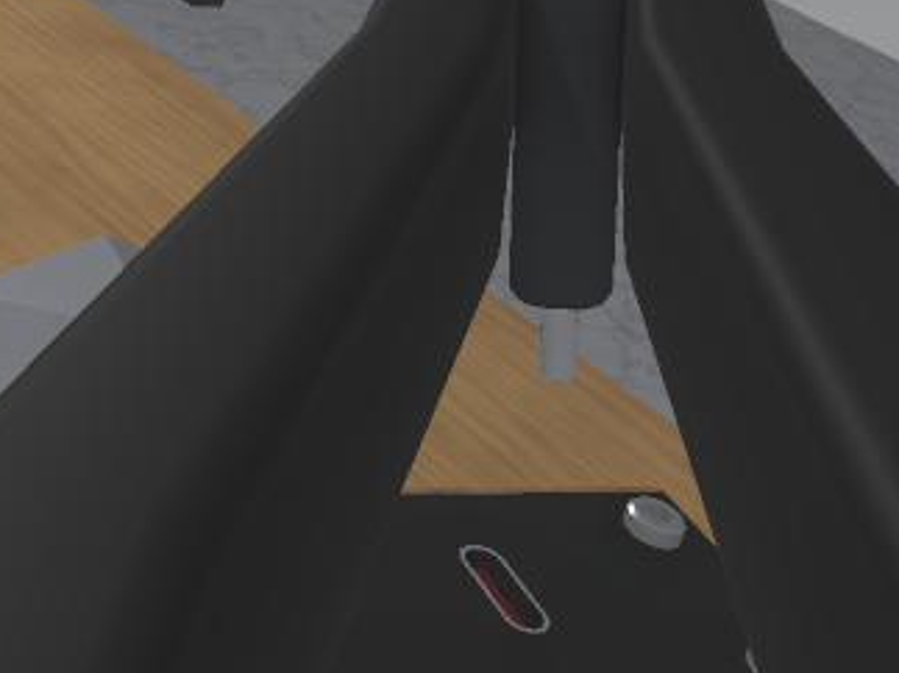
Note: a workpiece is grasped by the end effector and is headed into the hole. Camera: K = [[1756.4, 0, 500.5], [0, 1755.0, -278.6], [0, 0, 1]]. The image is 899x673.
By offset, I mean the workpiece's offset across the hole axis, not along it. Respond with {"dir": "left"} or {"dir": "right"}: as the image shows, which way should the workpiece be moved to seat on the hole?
{"dir": "right"}
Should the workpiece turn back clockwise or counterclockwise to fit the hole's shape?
counterclockwise
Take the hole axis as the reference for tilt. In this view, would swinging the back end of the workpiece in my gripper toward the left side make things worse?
Yes
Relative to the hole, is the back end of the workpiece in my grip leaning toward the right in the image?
No
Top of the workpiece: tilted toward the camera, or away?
Toward
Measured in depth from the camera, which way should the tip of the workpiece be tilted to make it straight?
Toward the camera
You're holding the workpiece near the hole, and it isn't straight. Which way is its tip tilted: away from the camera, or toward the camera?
away
